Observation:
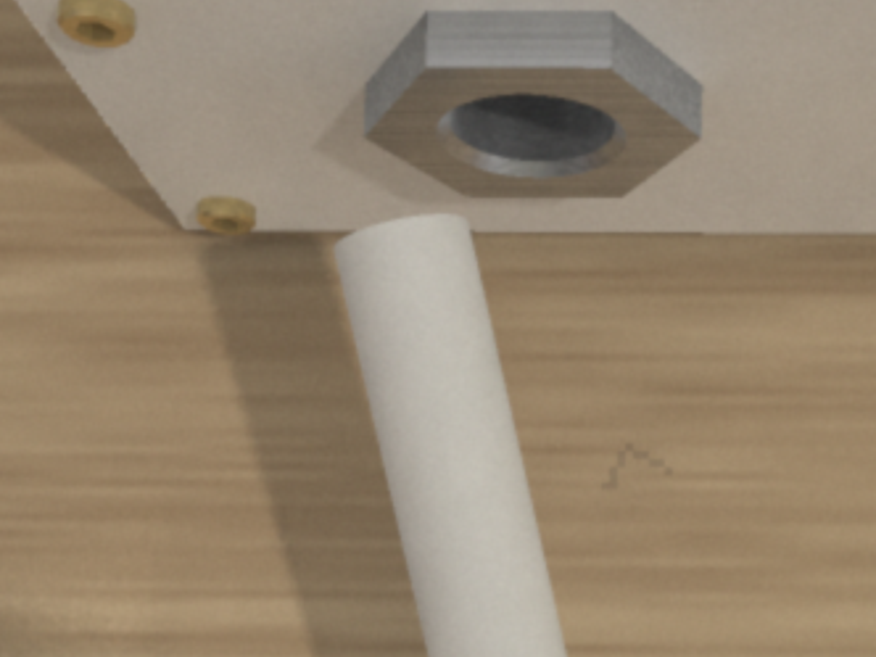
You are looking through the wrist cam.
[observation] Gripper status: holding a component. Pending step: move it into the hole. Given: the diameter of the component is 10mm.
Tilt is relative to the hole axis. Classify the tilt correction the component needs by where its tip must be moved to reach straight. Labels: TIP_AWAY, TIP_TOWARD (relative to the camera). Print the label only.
TIP_AWAY
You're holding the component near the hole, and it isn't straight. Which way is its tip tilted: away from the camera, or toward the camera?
toward
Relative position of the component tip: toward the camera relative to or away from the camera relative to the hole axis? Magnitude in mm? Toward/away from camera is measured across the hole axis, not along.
0 mm
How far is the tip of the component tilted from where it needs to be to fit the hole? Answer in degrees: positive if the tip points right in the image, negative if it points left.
-15°
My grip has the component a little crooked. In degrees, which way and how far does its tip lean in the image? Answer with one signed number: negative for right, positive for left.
15°
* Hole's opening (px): [531, 138]
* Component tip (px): [401, 236]
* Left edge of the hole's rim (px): [448, 132]
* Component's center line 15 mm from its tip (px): [447, 436]
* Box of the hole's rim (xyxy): [448, 100, 614, 172]
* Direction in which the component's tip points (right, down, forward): [-0.22, -0.97, -0.06]
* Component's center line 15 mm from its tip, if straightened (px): [394, 435]
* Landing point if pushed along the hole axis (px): [404, 129]
